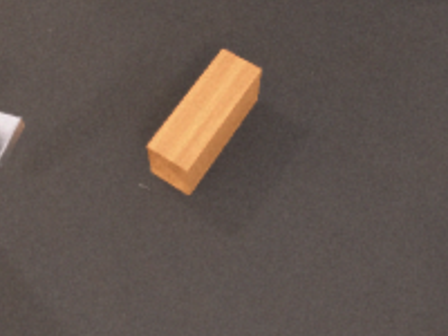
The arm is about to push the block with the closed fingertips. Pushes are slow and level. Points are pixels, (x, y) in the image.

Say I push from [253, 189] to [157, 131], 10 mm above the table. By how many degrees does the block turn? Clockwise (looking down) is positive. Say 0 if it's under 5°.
54
